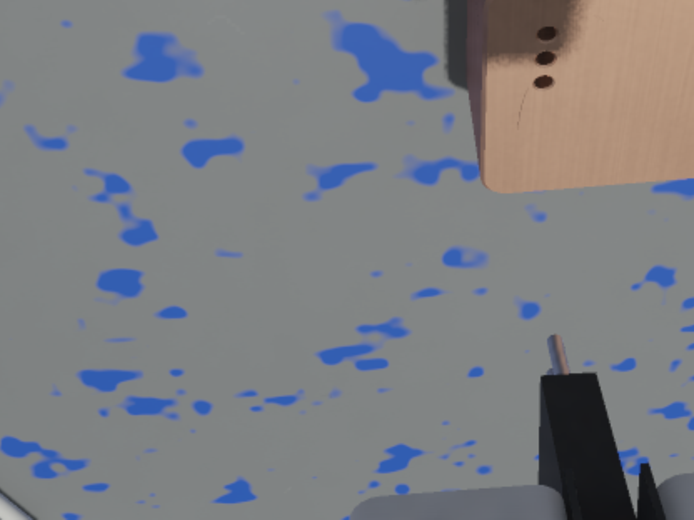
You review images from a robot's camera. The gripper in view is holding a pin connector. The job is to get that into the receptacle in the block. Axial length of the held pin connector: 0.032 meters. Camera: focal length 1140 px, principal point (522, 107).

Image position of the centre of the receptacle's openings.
(545, 59)
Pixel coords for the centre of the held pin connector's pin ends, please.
(553, 373)
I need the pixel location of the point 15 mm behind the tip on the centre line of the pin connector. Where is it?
(581, 497)
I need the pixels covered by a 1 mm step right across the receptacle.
9.7
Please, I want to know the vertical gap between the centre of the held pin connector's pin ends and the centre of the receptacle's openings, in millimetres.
33 mm
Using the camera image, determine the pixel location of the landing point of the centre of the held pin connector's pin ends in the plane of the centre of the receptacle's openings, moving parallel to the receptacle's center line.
(507, 102)
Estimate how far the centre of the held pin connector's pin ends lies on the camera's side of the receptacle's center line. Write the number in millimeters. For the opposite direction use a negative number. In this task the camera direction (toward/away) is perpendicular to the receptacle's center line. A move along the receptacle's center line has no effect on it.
-5
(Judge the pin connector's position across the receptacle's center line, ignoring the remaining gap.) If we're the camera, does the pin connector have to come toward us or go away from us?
toward us
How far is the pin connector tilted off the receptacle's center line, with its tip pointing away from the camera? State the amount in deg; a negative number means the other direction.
23
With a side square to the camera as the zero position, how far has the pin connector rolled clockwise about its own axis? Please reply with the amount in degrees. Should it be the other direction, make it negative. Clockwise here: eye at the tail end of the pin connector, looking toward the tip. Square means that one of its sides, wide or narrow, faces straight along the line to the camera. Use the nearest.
11
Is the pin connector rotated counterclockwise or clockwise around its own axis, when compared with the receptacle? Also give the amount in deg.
Clockwise, 1°
